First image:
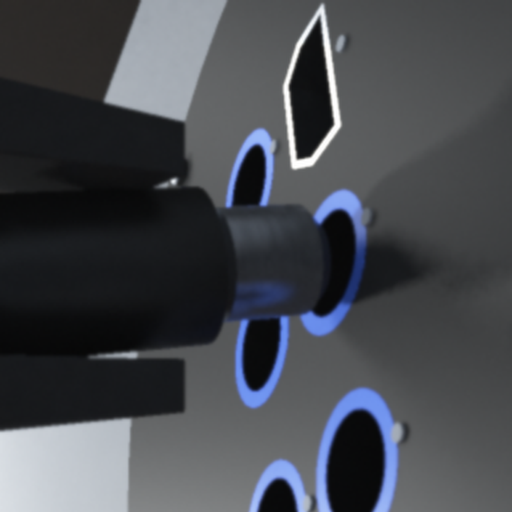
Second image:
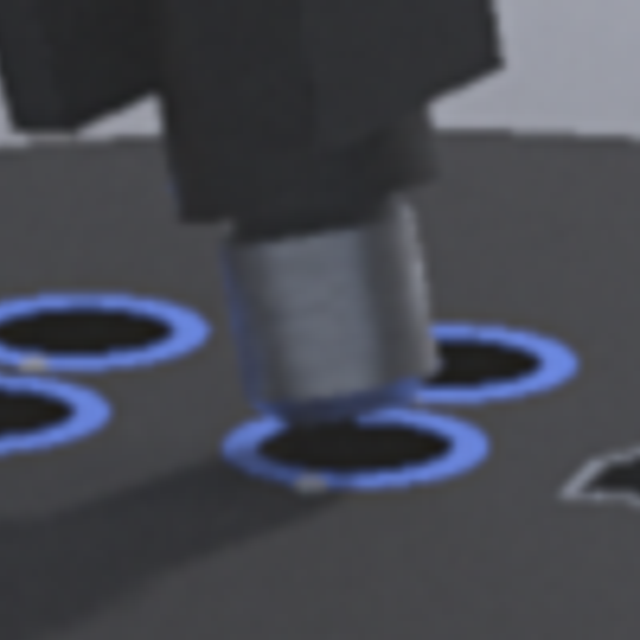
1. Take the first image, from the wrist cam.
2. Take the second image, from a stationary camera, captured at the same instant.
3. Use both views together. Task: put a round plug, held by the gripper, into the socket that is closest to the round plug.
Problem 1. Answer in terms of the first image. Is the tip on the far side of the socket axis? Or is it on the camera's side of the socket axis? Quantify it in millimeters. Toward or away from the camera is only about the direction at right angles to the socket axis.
Camera's side, 1 mm
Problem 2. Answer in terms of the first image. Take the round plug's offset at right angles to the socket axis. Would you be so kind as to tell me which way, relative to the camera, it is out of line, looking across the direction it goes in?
Toward the camera
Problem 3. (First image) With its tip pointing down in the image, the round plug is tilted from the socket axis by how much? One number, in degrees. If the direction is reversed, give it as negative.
-14
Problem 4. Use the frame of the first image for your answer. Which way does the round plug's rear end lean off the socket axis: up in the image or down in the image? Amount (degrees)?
Down, 14°
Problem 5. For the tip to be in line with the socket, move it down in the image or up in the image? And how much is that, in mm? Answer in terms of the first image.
0 mm
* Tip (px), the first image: (313, 258)
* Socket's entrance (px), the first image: (329, 263)
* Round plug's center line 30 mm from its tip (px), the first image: (55, 276)
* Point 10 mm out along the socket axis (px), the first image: (252, 247)
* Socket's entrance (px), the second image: (355, 447)
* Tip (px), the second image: (346, 412)
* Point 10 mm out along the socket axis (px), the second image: (353, 298)
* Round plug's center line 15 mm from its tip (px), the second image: (307, 183)
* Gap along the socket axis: 3 mm
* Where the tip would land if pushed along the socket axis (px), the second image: (346, 449)
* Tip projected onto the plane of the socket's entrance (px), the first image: (332, 262)
